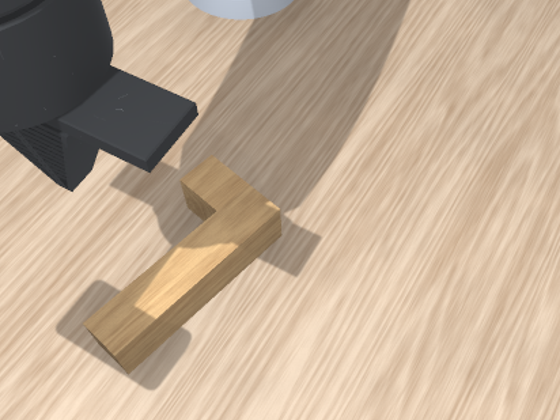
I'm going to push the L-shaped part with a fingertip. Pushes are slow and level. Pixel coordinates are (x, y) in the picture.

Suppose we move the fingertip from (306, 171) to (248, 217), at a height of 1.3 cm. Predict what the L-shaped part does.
It slides along with almost no turn.
